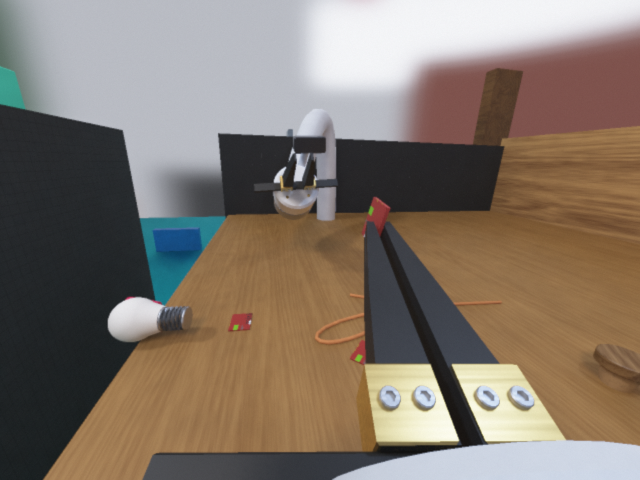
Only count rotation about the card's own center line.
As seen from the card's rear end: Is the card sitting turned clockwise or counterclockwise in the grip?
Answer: Clockwise
